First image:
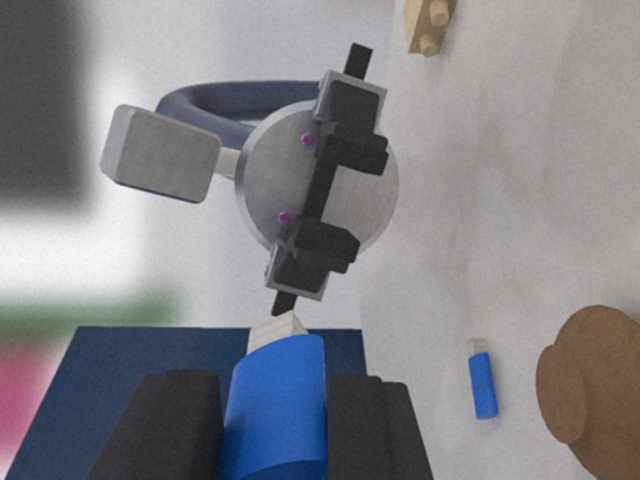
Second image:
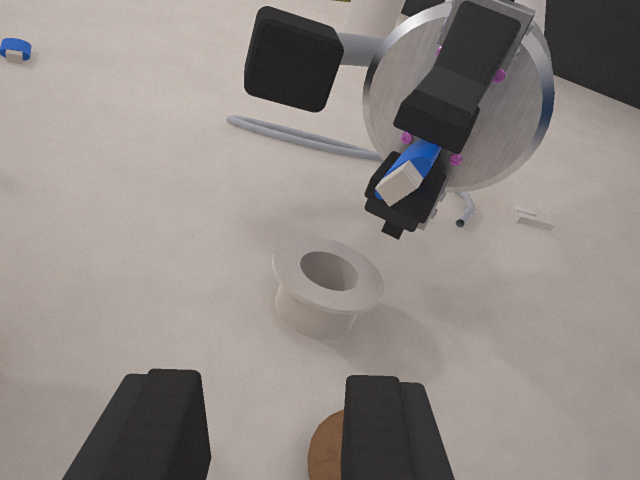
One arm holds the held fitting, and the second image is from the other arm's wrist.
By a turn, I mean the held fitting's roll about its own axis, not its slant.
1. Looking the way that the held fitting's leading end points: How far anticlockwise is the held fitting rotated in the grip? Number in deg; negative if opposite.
+29
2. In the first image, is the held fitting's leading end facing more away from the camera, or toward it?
Away
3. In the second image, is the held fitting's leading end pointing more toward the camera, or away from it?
Toward
